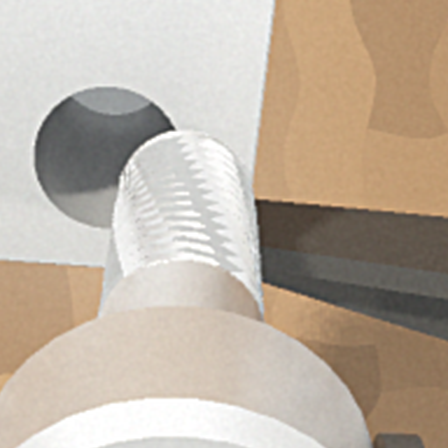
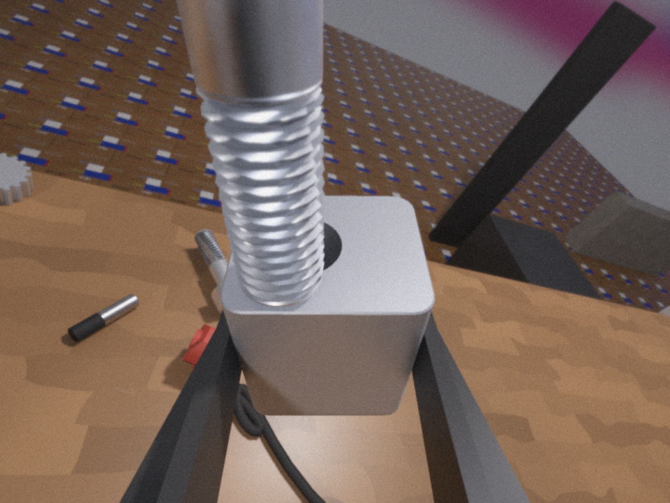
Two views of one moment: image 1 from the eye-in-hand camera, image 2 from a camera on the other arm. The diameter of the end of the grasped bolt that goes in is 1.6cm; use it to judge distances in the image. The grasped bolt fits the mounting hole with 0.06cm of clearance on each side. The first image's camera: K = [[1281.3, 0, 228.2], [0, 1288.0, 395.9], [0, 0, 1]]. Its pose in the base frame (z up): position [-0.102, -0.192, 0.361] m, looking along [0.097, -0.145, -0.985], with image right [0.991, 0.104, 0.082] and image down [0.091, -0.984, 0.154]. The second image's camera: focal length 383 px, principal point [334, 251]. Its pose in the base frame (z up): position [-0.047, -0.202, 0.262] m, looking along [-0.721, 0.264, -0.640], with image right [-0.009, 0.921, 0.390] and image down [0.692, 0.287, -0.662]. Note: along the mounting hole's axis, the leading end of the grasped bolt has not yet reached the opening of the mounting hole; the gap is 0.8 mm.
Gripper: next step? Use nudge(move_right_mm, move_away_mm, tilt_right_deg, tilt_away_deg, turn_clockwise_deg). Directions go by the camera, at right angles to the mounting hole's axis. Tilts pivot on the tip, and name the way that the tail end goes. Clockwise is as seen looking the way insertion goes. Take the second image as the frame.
nudge(4.2, 8.7, 0, -3, 0)
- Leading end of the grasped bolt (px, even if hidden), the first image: [185, 192]
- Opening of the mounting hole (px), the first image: [108, 159]
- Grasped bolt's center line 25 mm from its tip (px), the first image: [182, 286]
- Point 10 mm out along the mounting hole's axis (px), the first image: [106, 192]
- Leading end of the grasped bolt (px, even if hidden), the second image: [281, 276]
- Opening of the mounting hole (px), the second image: [300, 244]
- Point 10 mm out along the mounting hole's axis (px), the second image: [298, 206]
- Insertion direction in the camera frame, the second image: [-0.02, 0.70, 0.71]
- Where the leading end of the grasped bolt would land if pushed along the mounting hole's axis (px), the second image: [281, 278]
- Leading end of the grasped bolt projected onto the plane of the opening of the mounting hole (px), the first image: [185, 190]
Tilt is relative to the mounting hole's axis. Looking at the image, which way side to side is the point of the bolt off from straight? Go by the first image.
Right
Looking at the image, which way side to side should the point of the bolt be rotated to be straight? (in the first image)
Left
